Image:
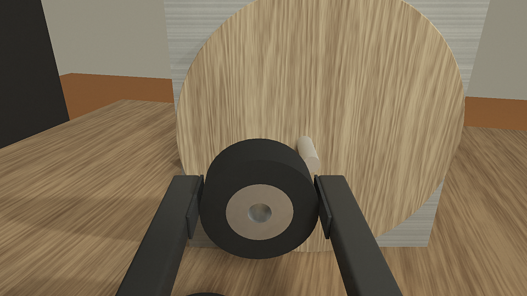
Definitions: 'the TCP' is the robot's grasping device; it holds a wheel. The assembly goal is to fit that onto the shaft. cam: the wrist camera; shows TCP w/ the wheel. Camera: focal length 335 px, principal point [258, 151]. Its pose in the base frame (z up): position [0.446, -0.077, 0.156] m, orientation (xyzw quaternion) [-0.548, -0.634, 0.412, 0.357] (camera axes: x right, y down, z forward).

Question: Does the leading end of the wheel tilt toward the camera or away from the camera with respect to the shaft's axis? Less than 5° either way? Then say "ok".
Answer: ok

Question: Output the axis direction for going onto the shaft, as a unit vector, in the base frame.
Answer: [-0.99, -0.14, 0.00]

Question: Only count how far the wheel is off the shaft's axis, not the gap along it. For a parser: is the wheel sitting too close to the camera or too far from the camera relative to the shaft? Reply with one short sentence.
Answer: It is too close to the camera.

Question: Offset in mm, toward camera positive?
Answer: 4.9 mm

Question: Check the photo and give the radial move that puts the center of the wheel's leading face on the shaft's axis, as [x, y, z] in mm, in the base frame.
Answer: [-3.8, 26.5, -0.3]

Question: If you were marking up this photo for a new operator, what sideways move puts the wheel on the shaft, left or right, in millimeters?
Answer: Right, 26.3 mm

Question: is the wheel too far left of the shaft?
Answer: yes
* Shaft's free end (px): [311, 164]
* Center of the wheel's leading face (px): [258, 185]
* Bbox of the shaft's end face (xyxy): [302, 156, 320, 172]
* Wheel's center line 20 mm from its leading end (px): [259, 212]
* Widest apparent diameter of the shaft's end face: 18 px
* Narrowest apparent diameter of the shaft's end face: 16 px
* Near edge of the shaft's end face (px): [310, 156]
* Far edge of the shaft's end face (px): [312, 172]
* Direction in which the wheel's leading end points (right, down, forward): [-0.03, -0.43, 0.90]
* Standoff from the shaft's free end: 22.0 mm
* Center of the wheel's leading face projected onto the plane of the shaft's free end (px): [258, 164]
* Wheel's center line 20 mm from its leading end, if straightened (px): [258, 211]
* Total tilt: 2.3°
